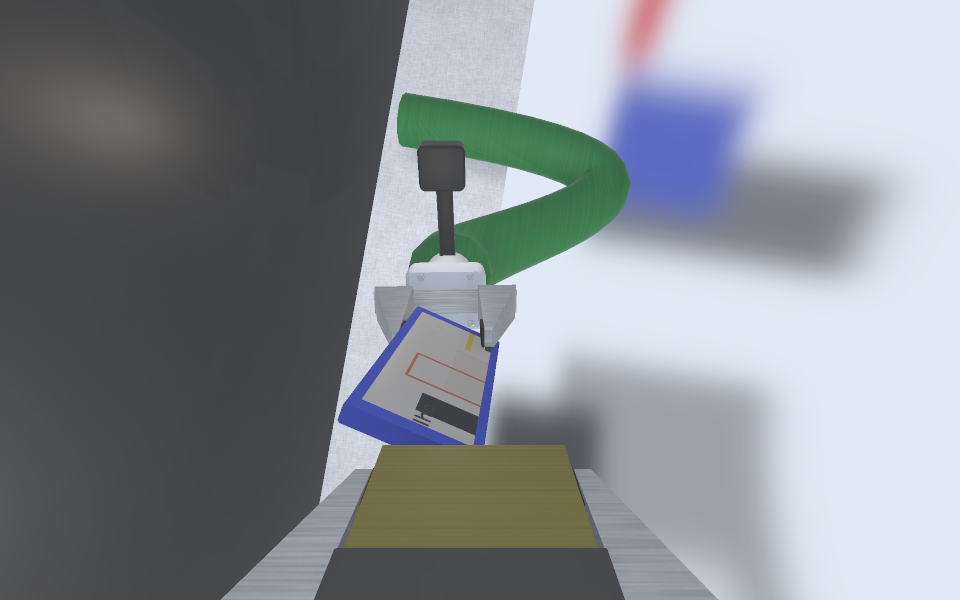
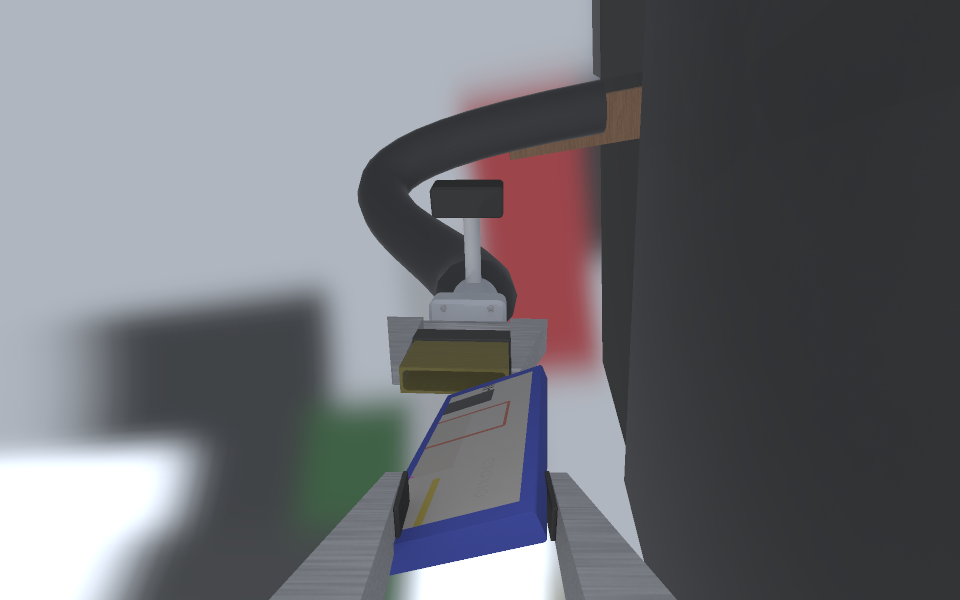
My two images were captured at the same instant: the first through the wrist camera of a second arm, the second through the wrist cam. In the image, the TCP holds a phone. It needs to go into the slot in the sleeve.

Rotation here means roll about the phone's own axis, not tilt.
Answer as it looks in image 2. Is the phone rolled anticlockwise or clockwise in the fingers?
anticlockwise

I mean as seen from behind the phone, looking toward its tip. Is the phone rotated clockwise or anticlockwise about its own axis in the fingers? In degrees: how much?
anticlockwise, 23°

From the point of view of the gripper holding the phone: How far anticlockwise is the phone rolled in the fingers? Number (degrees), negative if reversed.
23

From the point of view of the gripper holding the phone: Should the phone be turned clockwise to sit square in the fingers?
yes
